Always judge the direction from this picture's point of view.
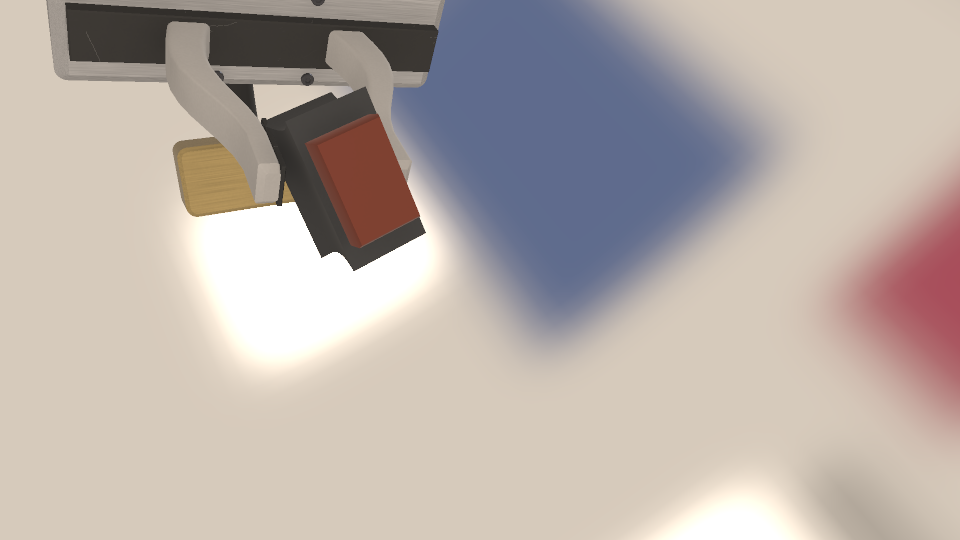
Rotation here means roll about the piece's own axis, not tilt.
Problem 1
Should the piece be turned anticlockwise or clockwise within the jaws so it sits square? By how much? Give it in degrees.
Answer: 23 deg clockwise
